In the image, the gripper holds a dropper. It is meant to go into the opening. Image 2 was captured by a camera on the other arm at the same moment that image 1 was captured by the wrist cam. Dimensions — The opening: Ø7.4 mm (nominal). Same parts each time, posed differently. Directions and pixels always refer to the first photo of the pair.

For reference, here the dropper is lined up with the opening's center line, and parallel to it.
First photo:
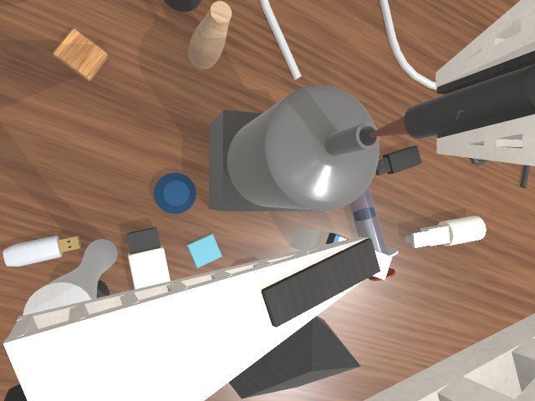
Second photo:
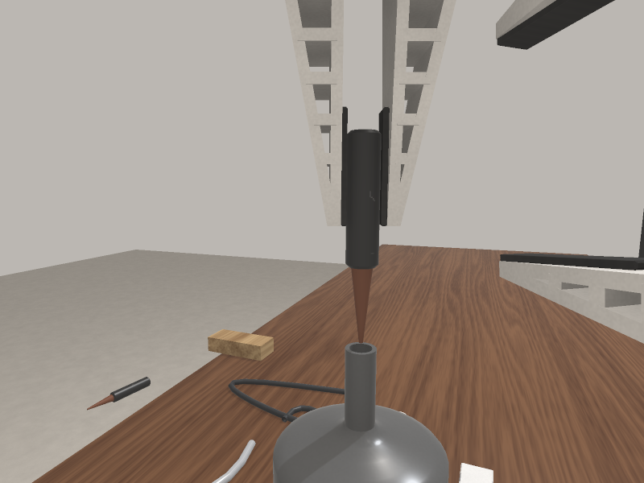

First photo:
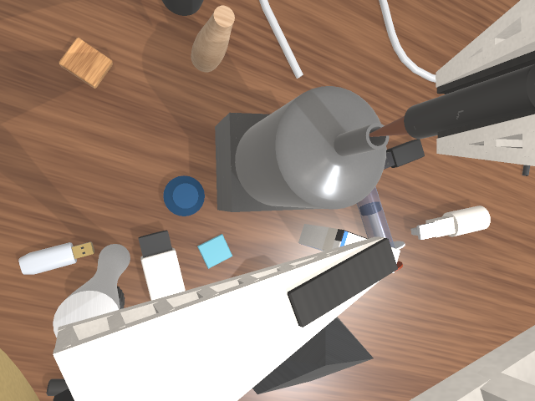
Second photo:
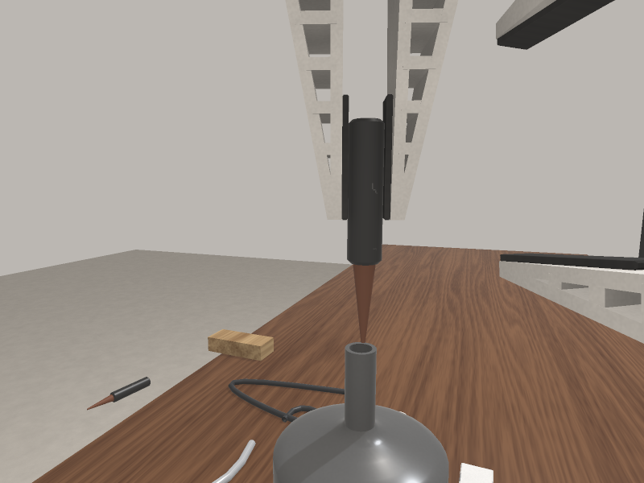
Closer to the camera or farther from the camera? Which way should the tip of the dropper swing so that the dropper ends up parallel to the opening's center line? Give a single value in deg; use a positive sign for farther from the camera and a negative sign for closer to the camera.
0
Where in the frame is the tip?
[370, 135]
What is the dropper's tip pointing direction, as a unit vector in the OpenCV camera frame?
[-0.31, 0.00, 0.95]
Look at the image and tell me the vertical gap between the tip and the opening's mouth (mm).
4 mm

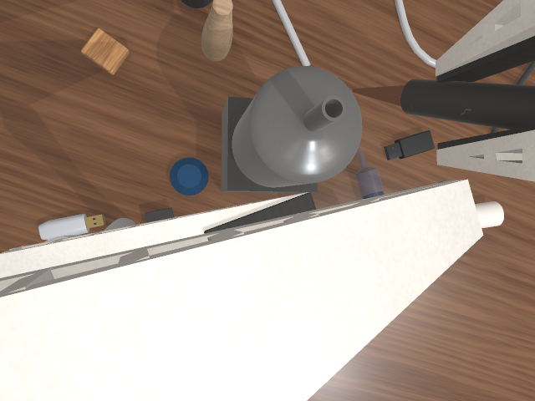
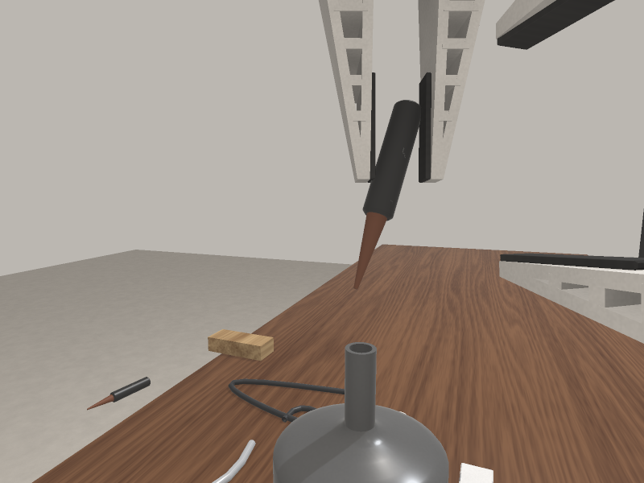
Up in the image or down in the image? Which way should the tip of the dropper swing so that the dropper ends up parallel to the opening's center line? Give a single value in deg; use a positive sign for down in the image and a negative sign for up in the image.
+17
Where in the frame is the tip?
[353, 90]
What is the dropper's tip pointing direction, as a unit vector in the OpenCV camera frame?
[-0.50, -0.30, 0.81]
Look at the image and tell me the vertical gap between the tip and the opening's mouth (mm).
19 mm

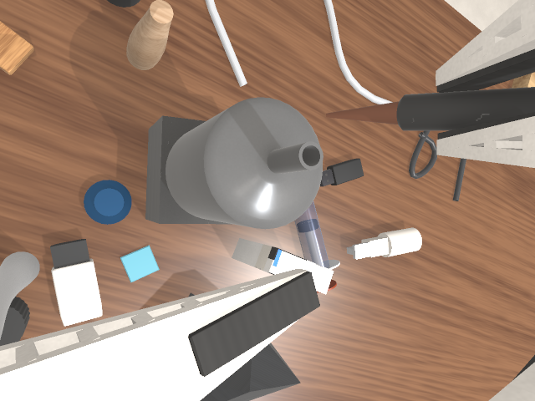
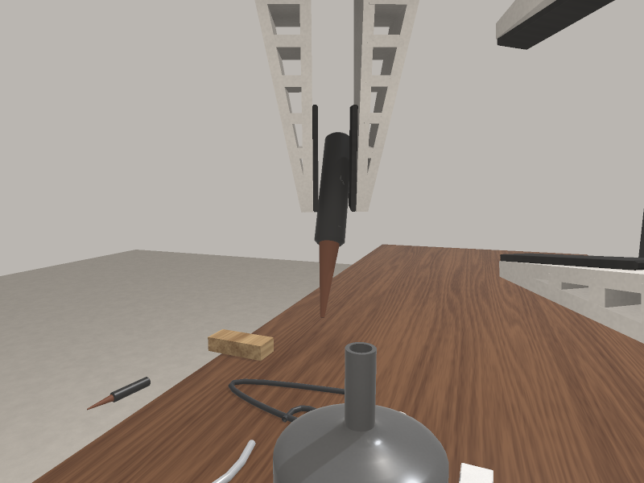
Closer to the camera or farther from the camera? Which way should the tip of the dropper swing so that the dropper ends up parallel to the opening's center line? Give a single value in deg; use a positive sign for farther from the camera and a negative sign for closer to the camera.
+25
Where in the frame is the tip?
[326, 115]
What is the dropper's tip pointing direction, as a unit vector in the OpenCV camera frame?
[-0.79, -0.10, 0.60]
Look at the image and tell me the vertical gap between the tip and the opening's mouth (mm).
10 mm

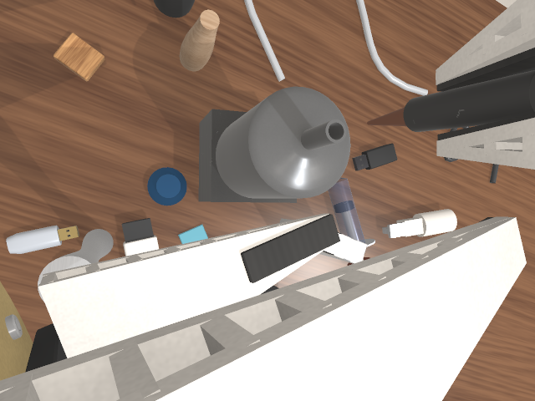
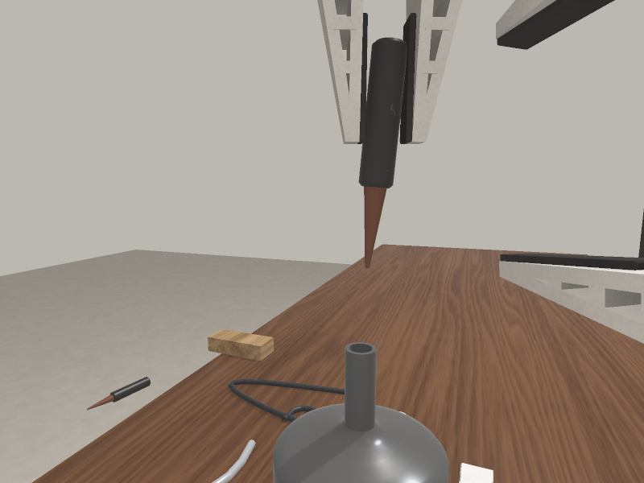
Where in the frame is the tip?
[368, 123]
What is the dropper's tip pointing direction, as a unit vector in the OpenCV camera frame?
[-0.33, -0.09, 0.94]
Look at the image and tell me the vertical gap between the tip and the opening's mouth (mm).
26 mm
